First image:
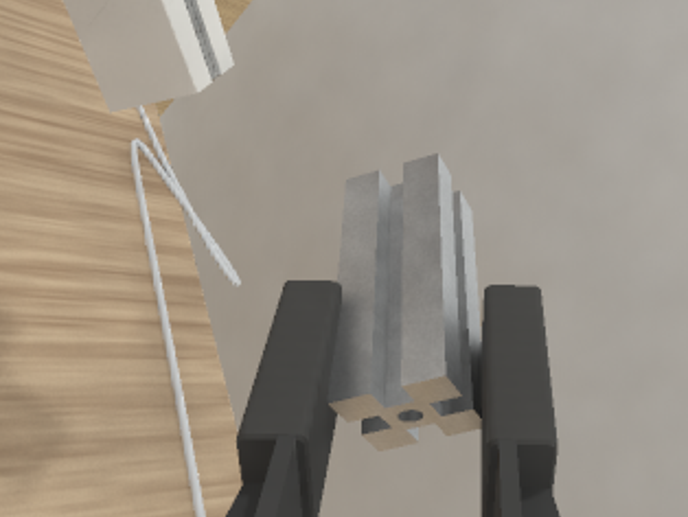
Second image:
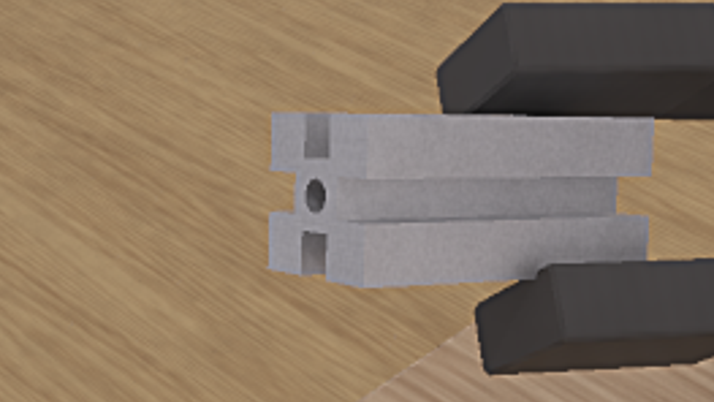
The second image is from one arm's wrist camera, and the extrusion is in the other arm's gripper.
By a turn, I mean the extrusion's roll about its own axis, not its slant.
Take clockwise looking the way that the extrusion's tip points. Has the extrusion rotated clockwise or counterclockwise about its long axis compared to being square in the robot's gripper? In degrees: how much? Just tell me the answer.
21° counterclockwise
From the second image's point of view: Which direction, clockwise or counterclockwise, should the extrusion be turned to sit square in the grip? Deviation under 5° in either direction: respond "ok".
counterclockwise
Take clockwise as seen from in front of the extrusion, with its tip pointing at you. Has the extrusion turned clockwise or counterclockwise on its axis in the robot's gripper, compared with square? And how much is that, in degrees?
21° clockwise
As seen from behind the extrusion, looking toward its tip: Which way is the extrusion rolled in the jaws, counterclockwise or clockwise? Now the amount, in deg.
21° counterclockwise
